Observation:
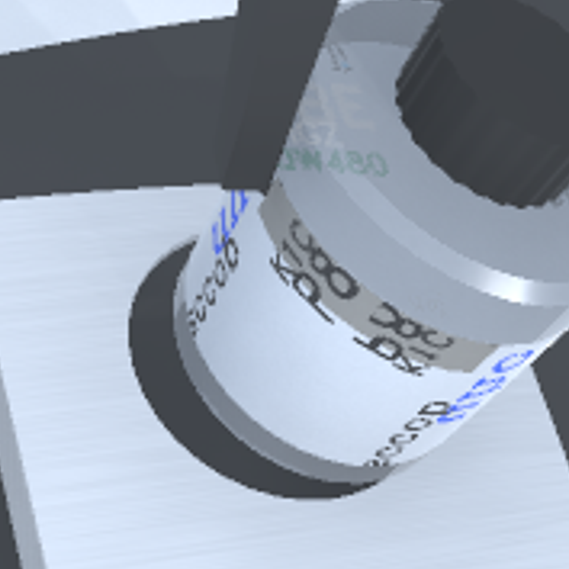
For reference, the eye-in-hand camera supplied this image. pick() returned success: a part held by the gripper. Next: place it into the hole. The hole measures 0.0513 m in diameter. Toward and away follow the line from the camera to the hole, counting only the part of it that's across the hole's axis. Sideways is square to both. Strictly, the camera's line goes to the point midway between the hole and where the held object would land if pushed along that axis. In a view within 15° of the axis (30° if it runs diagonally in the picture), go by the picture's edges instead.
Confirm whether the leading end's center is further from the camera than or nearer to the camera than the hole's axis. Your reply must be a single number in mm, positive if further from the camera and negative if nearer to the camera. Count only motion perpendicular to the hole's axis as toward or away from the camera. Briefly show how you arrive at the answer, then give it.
Leading end at (315, 347), hole at (284, 353)
Gap along the axis ≈ 1.4 mm
Pushed straight in, it lands at (312, 352)
Its miss has a component of 17.1 px further from the camera
Scale that way ≈ 4.85 px/mm
Offset = 17.1 / 4.85 = 3.5 mm
Answer: 3.5
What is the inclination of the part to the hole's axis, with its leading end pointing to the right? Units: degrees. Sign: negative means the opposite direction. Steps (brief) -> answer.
Leading end at (315, 347)
50 mm back along its center line: (460, 159)
If it were straight, that would be at (441, 151)
The difference has a component of 20.6 px to the right
At about 7.98 px/mm, that's 20.6 / 7.98 = 2.6 mm
Its rear end leans asin(2.6 / 50) = 3° that way, so its leading end points to the left
Answer: -3
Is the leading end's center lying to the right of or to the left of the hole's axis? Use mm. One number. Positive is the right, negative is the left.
3.7
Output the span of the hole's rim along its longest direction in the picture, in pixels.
319 px
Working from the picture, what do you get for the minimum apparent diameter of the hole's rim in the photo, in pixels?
249 px
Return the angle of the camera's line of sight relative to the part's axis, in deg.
39°
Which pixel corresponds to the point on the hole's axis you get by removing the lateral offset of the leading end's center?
(286, 349)
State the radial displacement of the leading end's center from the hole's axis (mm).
5.1 mm
